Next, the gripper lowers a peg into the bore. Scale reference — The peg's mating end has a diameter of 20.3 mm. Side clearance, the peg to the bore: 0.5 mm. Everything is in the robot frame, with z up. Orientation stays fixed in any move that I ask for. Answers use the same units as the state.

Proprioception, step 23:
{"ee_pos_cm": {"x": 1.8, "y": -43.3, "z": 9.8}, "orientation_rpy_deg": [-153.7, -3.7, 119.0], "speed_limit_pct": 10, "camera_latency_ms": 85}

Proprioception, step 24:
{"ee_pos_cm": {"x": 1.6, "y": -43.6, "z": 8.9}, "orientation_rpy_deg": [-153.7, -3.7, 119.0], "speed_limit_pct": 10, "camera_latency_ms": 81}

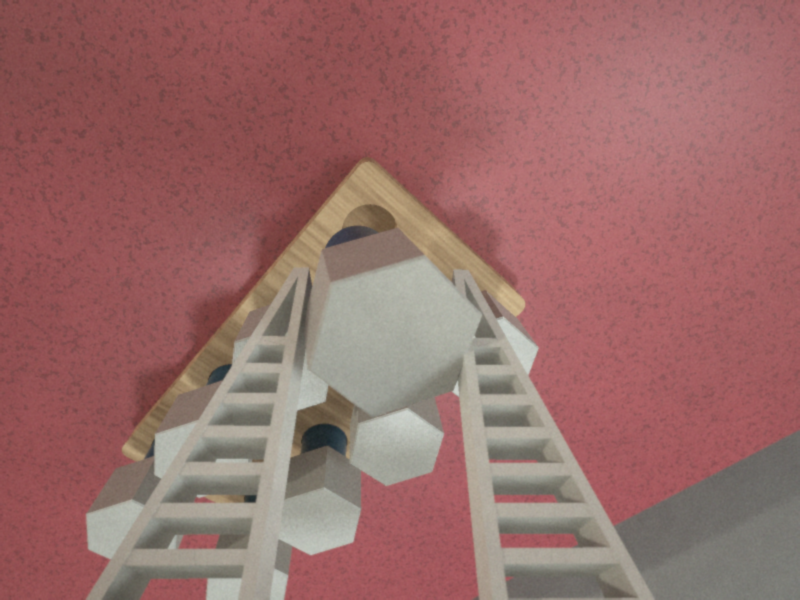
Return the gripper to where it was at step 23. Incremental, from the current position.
{"x": 0.2, "y": 0.3, "z": 0.9}
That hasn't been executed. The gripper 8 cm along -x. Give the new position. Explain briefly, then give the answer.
Now at {"x": 1.6, "y": -43.6, "z": 8.9}
Move by {"x": -8.0, "y": 0.0, "z": 0.0}
x: 1.6 - 8.0 = -6.4
y: -43.6 + 0.0 = -43.6
z: 8.9 + 0.0 = 8.9
Answer: {"x": -6.4, "y": -43.6, "z": 8.9}
